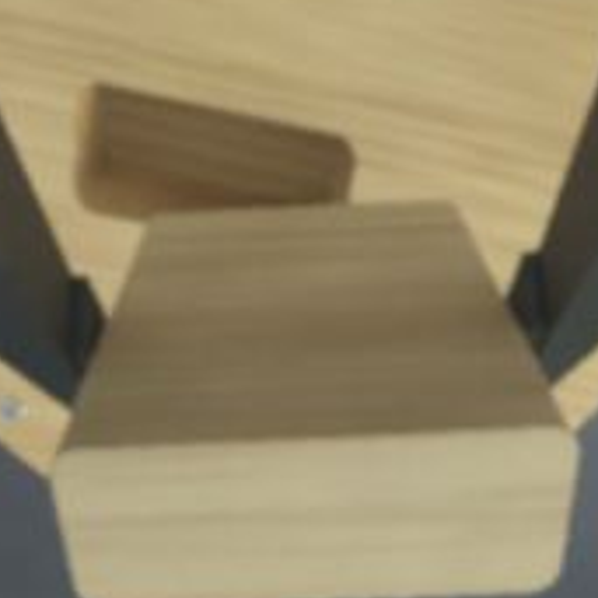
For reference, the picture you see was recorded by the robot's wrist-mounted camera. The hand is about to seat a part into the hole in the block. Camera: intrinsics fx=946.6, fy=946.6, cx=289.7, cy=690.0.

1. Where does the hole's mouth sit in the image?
(213, 175)
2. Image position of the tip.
(303, 268)
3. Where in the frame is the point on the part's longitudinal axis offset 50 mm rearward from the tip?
(309, 410)
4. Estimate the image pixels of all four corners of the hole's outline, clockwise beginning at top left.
(75, 76), (361, 139), (335, 262), (70, 209)
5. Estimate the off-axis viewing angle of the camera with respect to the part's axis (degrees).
17 degrees
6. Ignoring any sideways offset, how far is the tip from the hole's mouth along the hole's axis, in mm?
Can't tell exactly when looking along the axis: about 34 to 55 mm. A look from the side would help.
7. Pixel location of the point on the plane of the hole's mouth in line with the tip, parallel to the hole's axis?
(300, 193)
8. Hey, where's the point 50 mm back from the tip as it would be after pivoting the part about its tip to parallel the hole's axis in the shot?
(308, 412)
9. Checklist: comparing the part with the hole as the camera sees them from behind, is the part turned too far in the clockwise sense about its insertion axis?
No
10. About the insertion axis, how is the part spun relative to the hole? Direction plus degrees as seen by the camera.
CCW 14°
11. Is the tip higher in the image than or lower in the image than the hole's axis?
lower
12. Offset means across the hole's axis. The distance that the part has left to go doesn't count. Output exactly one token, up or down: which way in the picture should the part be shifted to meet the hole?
up
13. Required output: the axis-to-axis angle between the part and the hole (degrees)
0 degrees
